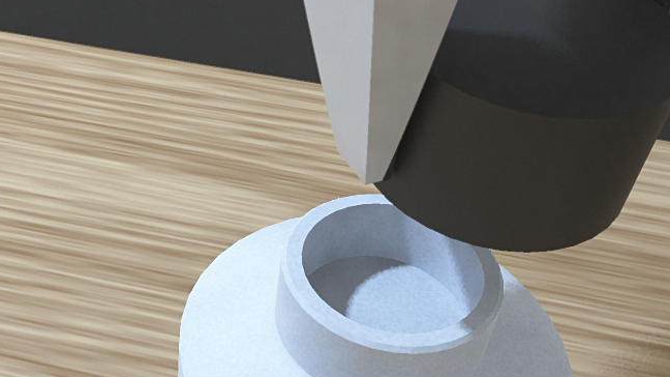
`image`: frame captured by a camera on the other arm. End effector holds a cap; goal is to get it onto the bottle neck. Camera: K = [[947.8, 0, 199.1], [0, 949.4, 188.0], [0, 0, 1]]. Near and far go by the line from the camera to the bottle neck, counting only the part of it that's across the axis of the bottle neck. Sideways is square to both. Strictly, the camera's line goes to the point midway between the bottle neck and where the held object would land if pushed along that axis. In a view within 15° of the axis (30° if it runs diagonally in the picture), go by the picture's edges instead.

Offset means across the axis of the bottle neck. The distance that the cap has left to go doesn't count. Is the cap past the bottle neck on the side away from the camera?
Yes
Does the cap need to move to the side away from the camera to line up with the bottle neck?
No
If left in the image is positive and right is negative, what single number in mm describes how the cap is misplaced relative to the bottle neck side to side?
-12.6 mm
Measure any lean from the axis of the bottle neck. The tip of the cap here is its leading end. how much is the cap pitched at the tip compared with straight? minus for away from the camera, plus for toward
-3°
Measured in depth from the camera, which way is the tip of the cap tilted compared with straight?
Away from the camera
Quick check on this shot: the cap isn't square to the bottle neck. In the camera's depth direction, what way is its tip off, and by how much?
Away from the camera, 3°
